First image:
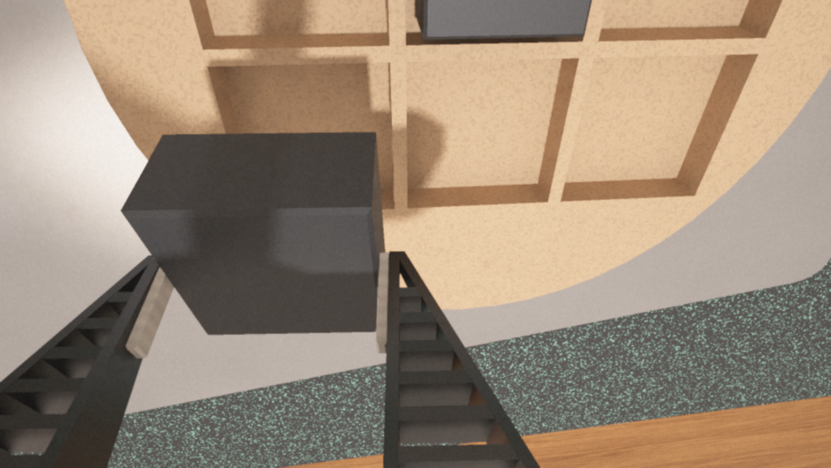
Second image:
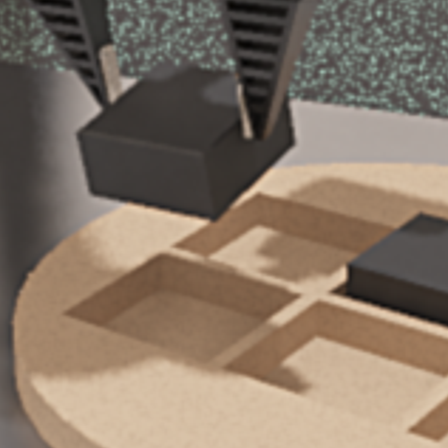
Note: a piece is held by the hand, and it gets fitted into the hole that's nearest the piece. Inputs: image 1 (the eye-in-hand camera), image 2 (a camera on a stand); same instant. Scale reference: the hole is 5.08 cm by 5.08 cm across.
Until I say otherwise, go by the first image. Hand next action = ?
Swing the piece's tail end 11.6 degrees toward the camera, pivoting on its leading end. Shift the piece 5.2 mm away from the camera. Then push it straight in.
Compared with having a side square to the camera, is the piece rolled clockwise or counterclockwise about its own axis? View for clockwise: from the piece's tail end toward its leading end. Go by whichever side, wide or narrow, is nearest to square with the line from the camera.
counterclockwise
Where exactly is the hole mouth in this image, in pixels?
(312, 146)
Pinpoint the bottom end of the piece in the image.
(292, 204)
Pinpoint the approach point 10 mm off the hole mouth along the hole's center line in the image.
(308, 161)
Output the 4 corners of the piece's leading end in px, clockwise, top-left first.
(170, 135), (372, 132), (382, 256), (231, 258)
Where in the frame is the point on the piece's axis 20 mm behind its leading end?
(277, 272)
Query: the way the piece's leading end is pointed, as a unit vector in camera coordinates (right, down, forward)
[-0.02, -0.76, 0.66]
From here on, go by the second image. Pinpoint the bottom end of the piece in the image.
(193, 172)
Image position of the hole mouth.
(182, 304)
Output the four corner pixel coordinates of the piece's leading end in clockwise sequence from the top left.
(94, 196), (172, 127), (292, 148), (215, 223)
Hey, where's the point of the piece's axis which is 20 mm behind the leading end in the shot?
(181, 113)
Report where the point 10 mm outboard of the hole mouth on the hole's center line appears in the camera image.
(182, 274)
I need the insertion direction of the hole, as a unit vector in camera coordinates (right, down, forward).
[0.08, 0.91, 0.42]
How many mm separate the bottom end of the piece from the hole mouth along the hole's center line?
40.6 mm
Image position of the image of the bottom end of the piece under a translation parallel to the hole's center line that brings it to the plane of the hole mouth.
(193, 297)
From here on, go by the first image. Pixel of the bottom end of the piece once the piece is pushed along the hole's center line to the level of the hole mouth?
(309, 130)
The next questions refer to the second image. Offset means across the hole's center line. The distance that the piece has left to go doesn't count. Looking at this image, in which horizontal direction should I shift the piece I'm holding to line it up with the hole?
To the left.
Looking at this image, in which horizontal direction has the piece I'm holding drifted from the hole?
To the right.
